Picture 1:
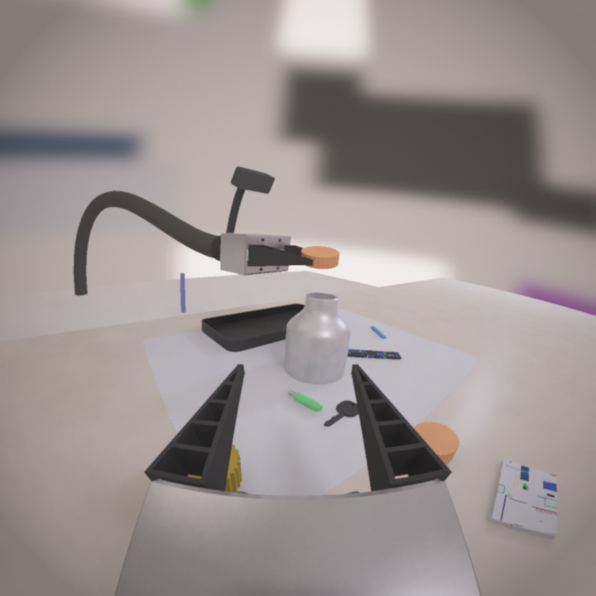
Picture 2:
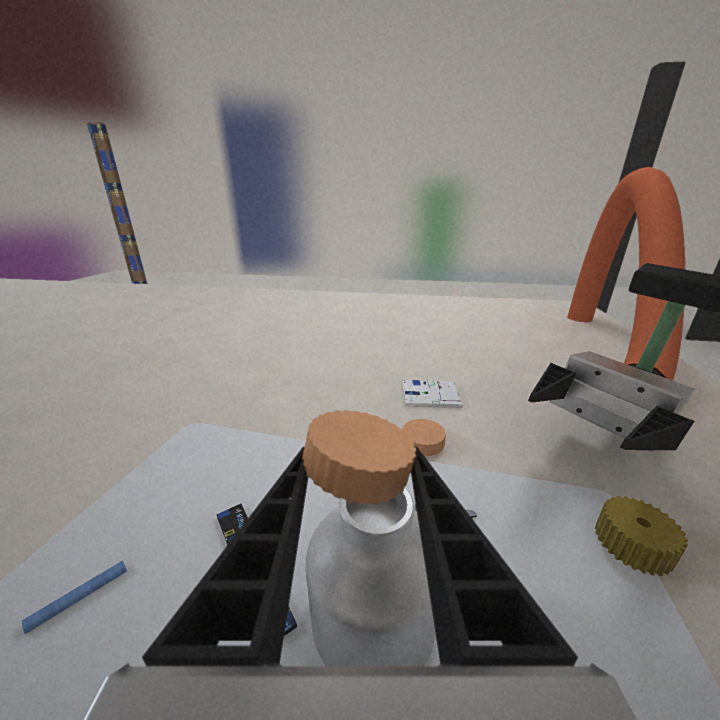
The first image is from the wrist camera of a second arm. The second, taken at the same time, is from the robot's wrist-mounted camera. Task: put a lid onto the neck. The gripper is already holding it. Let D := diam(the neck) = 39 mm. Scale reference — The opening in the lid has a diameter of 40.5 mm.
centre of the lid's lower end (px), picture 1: x=319, y=262
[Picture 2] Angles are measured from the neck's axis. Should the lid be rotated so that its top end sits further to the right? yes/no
no
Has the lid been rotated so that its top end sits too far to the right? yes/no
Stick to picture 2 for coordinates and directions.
yes
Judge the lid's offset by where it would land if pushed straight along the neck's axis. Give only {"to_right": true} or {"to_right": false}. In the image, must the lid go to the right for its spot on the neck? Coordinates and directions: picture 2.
{"to_right": true}
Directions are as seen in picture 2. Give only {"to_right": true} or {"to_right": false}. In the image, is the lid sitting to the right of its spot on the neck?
{"to_right": false}
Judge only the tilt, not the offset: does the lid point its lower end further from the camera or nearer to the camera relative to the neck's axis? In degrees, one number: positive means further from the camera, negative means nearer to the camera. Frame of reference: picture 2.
-7
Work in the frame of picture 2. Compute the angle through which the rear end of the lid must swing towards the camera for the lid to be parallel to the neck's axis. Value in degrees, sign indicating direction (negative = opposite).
7
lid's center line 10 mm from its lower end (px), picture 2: x=360, y=445
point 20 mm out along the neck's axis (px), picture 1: x=323, y=279
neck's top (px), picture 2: x=376, y=501
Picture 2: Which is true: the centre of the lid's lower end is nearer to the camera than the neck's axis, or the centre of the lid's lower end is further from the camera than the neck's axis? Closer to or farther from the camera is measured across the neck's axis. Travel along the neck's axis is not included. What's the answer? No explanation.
nearer
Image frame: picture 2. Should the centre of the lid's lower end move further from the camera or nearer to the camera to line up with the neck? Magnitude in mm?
further, 14.7 mm
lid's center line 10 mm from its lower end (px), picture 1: x=320, y=254
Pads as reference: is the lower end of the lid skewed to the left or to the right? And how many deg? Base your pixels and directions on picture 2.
left, 12°
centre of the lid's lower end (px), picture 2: x=355, y=465
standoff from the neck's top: 37.6 mm
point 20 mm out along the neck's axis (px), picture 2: x=377, y=472
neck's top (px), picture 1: x=322, y=295
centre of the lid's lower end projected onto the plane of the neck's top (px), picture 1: x=317, y=292
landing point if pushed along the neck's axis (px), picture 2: x=355, y=525
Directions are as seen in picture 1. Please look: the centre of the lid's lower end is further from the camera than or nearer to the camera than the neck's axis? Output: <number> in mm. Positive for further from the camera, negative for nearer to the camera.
16.6
